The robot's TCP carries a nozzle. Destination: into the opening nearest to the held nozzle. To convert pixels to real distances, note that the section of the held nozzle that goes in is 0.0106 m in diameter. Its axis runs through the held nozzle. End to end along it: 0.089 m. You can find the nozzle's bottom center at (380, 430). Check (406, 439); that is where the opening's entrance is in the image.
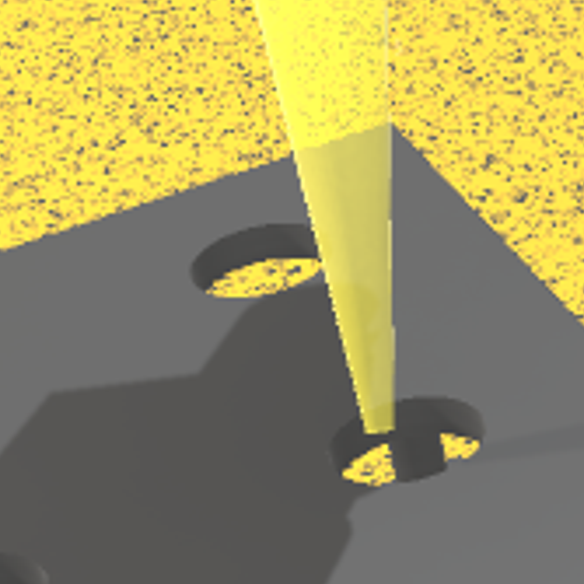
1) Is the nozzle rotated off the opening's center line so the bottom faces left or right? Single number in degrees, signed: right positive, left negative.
-4
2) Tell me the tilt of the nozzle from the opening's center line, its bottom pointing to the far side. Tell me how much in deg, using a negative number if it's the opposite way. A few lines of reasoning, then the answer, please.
If it were straight, the nozzle would be seen about 59° from end-on
It's seen about 81° from end-on
Its back end leans 81 - 59 = 22° to the far side, so its bottom points to the near side
So: -22
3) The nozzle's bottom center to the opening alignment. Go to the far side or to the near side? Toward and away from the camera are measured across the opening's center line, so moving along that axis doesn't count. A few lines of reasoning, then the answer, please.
Bottom at (380, 430), opening at (406, 439)
Gap along the axis ≈ 2.9 mm
Pushed straight in, it lands at (387, 462)
Its miss has a component of 17.8 px to the near side
Scale that way ≈ 6.77 px/mm
Offset = 17.8 / 6.77 = 2.6 mm
So: far side
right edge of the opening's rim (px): (485, 422)
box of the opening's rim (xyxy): [327, 396, 485, 484]
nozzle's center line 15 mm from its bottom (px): (353, 235)
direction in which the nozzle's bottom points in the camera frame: [0.12, 0.99, 0.08]
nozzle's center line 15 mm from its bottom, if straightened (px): (343, 260)
